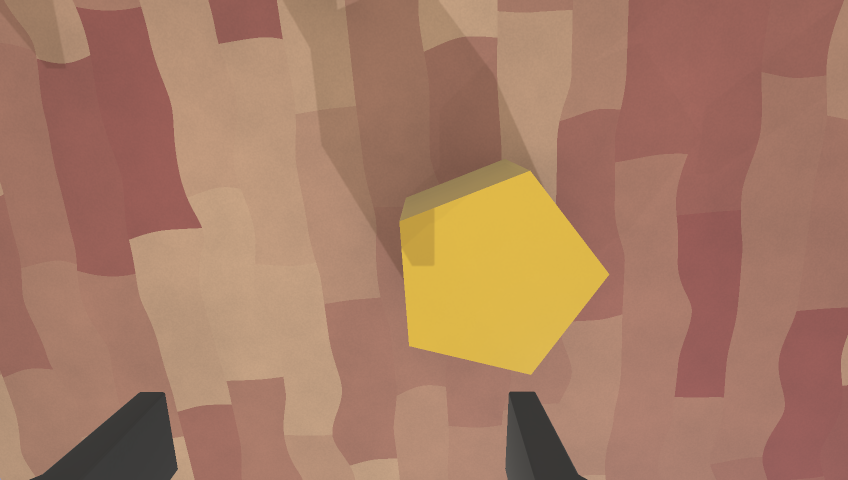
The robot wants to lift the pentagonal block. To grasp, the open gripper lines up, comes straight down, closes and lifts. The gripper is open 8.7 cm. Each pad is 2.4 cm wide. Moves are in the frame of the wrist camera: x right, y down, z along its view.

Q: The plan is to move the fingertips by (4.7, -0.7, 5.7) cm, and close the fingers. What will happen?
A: It slips out as the fingers close.

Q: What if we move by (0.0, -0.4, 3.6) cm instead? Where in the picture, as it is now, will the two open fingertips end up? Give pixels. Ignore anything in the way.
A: (231, 373) and (487, 373)

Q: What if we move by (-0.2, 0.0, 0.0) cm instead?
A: (162, 432) and (497, 431)
